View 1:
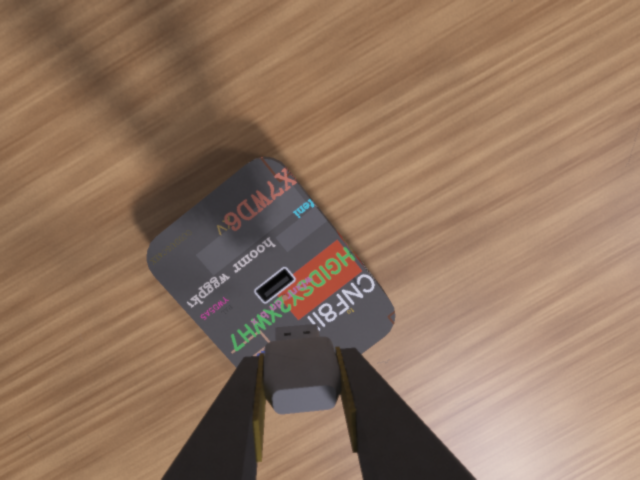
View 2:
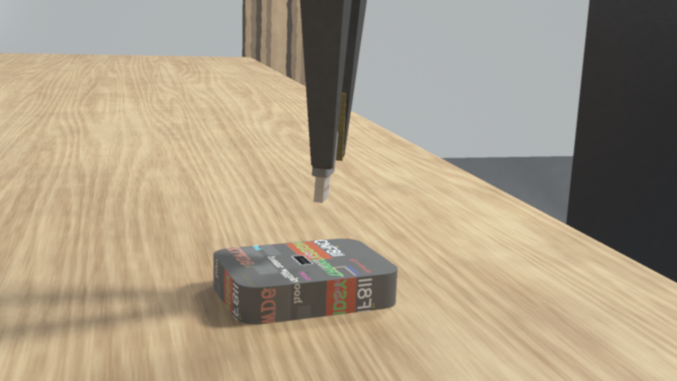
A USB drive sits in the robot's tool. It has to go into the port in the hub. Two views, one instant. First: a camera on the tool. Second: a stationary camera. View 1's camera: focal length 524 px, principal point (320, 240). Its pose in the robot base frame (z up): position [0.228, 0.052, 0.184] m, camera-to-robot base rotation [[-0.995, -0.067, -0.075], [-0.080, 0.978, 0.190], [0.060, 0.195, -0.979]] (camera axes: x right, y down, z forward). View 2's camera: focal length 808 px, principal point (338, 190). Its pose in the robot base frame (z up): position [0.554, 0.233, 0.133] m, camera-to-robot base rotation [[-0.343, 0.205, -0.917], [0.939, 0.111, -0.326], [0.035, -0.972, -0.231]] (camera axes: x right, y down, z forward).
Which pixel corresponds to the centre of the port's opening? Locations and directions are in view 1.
(274, 285)
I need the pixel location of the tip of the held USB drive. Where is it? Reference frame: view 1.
(296, 332)
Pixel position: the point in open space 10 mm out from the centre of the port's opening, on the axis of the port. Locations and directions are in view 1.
(274, 294)
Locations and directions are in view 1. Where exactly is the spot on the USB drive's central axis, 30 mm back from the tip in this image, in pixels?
(303, 386)
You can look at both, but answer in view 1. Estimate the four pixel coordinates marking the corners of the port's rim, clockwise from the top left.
(254, 291), (284, 267), (294, 279), (264, 302)
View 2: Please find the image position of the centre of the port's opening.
(302, 260)
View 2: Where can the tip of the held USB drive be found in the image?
(321, 199)
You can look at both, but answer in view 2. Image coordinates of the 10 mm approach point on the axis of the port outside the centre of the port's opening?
(302, 238)
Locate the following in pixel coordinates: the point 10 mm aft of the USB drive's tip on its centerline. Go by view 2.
(322, 178)
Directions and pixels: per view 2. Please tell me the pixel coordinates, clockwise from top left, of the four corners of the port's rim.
(292, 256), (302, 255), (312, 263), (301, 264)
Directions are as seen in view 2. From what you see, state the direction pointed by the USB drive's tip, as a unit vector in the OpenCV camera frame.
[-0.09, 0.97, 0.21]
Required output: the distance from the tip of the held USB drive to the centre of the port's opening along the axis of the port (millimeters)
27.3 mm
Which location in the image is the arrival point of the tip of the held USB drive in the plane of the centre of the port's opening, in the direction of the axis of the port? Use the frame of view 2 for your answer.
(319, 257)
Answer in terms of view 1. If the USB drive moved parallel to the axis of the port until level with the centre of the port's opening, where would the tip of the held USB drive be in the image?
(295, 302)
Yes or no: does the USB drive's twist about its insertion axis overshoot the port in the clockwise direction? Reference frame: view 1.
Yes
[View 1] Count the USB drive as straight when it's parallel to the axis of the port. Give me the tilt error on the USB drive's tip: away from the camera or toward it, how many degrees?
Toward the camera, 3°
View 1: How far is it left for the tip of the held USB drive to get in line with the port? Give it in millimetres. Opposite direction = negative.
6.9
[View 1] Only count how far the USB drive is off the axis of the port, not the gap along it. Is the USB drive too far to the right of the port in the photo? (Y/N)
Y
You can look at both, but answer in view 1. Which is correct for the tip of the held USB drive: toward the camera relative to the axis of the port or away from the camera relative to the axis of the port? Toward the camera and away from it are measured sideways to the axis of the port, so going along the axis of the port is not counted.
Away
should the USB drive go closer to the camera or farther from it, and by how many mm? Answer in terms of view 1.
closer to the camera, 5.9 mm
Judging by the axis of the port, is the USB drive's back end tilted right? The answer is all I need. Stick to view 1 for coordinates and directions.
Yes
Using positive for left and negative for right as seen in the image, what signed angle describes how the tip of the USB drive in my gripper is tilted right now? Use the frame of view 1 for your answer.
2°
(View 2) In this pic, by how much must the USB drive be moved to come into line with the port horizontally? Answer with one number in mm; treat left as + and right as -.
+7.8 mm
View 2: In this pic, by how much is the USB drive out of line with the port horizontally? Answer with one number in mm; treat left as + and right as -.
-7.8 mm
